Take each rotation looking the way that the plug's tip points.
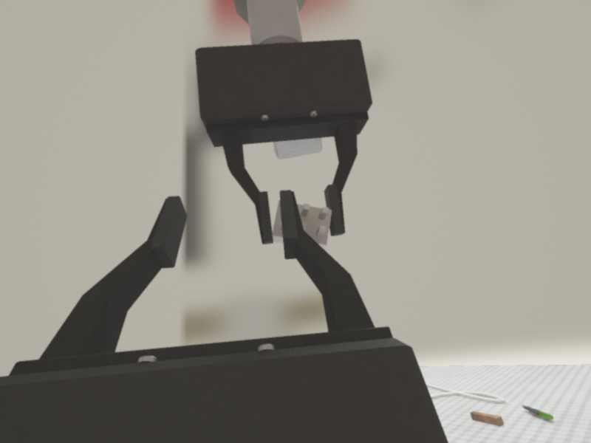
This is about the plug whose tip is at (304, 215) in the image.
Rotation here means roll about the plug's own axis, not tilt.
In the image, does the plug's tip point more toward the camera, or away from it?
Toward
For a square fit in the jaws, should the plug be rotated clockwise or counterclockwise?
Clockwise
